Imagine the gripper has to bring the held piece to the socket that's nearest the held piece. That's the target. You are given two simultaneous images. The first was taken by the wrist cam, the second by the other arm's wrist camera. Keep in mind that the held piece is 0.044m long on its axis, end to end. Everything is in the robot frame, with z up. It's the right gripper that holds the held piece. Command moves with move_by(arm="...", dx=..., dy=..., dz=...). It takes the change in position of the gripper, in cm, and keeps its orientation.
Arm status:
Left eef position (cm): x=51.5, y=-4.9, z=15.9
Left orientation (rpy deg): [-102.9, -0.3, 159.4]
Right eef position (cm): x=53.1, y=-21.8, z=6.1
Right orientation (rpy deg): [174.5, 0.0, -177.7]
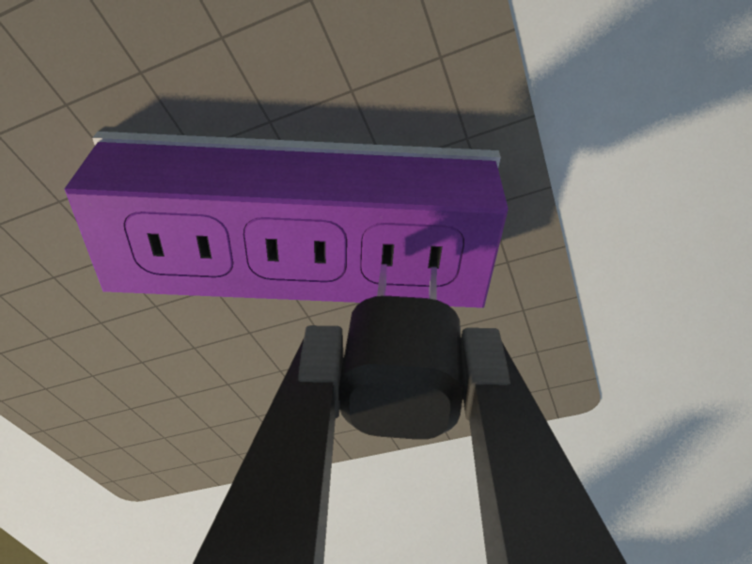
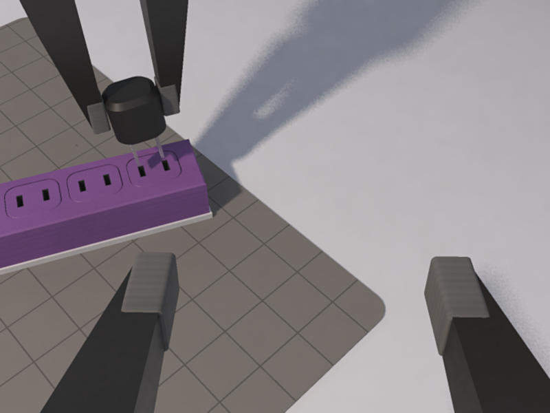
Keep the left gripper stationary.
move_by(arm="left", dx=0.0, dy=0.0, dz=0.0)
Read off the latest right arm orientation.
[174.5, 0.0, -177.7]
